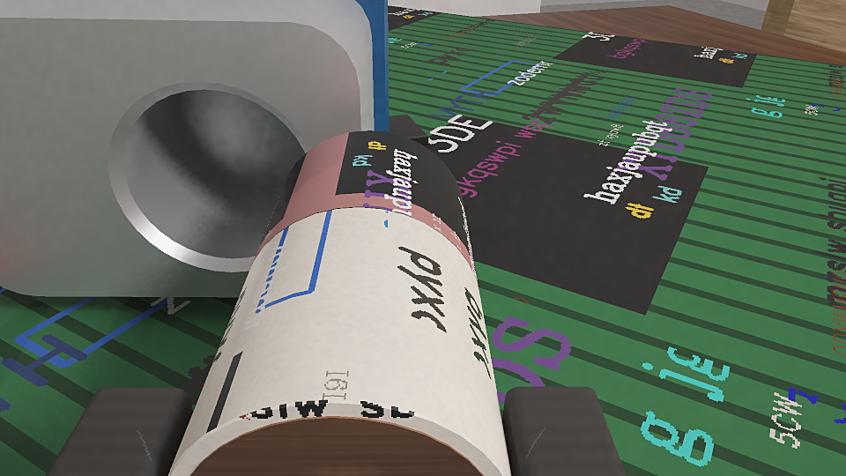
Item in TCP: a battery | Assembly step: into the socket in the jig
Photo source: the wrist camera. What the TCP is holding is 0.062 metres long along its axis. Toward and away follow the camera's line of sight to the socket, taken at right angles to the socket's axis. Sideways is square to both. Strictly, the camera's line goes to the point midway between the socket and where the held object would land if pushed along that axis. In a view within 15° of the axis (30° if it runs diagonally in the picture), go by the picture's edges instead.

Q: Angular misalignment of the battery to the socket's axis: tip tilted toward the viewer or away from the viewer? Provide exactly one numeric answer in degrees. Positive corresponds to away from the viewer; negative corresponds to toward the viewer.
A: 0
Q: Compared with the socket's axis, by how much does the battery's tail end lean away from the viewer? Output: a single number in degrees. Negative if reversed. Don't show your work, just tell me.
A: 0
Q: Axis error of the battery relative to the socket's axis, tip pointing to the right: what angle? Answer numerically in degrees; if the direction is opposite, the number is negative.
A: 0
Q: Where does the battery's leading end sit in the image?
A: (372, 217)
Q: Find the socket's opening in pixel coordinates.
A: (216, 185)
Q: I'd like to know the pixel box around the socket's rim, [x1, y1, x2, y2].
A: [119, 94, 311, 263]
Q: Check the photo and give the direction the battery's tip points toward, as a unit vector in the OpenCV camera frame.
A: [-0.02, -0.51, 0.86]
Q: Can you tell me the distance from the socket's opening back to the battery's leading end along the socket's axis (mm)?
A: 8.0 mm
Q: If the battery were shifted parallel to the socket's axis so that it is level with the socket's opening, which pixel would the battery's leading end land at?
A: (374, 196)
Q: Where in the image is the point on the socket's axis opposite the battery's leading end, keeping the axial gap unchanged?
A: (204, 205)
